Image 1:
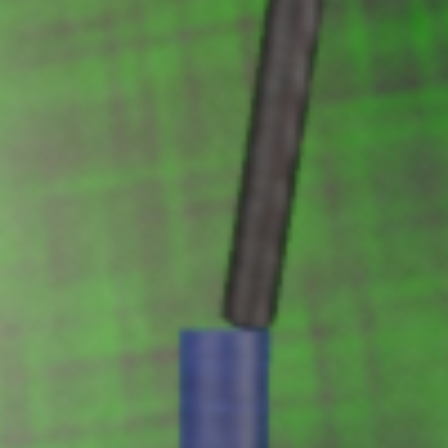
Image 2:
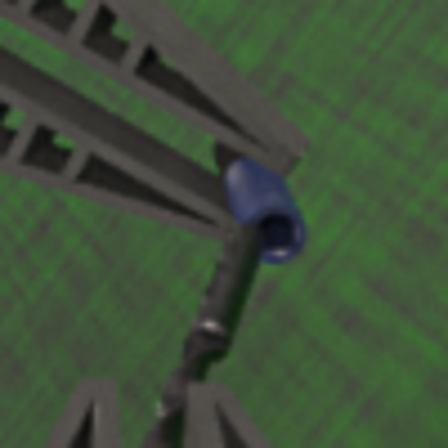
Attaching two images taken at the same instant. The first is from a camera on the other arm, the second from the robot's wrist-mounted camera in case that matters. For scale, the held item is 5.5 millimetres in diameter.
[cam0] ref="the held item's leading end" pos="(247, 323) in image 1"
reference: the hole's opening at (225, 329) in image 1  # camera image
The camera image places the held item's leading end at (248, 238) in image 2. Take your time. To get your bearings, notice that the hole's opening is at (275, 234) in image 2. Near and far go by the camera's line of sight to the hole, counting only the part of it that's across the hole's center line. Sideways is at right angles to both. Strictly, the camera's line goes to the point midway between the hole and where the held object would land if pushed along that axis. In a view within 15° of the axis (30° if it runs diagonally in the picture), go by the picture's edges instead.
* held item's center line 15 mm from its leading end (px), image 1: (269, 175)
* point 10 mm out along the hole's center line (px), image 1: (226, 231)
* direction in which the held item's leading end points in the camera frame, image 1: [-0.13, 0.96, 0.26]
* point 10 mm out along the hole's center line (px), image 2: (286, 262)
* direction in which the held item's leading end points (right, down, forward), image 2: [0.22, -0.34, 0.92]
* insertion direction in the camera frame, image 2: [-0.06, -0.36, 0.93]
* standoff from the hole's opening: 0.8 mm
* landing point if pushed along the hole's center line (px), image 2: (247, 236)
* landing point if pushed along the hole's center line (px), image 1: (247, 331)
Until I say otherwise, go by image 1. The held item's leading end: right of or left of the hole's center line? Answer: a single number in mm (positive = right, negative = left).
+2.2
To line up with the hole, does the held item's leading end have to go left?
yes
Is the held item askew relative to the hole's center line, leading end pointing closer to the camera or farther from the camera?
farther
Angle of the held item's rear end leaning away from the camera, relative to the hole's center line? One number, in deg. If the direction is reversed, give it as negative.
-14
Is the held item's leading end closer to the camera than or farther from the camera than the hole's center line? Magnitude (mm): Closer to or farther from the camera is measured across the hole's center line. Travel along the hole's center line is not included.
3.2 mm closer
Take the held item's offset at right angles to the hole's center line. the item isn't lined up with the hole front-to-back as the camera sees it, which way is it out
forward, toward the camera
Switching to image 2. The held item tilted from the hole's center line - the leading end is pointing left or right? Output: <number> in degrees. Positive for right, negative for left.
+15
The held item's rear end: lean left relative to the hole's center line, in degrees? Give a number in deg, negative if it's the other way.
+15
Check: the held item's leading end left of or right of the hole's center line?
left
